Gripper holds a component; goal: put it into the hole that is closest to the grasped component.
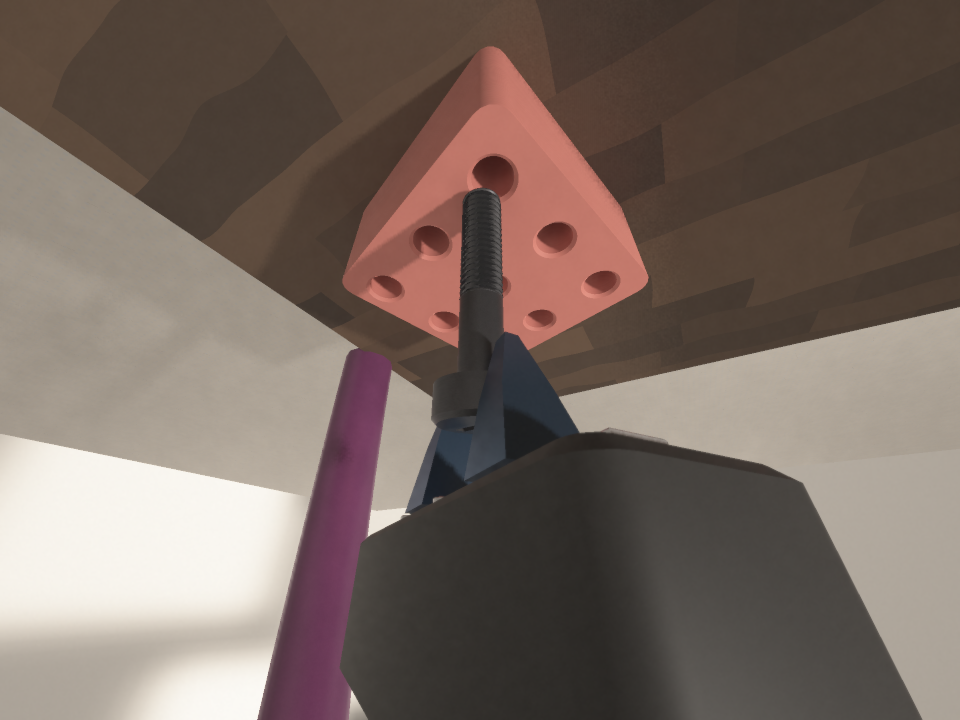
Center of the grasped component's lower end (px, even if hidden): x=481, y=202
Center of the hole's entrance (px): x=492, y=180
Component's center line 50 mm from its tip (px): x=481, y=284
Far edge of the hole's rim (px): x=492, y=201
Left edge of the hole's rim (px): x=471, y=181
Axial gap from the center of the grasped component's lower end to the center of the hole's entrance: 2.8 mm
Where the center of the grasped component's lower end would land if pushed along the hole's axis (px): x=481, y=199

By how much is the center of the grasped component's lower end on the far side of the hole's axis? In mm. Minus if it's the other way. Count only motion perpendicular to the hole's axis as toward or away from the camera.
9.7

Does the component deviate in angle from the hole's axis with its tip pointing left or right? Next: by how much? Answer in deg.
Right, 1°

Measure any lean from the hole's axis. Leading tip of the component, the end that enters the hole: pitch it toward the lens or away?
Away
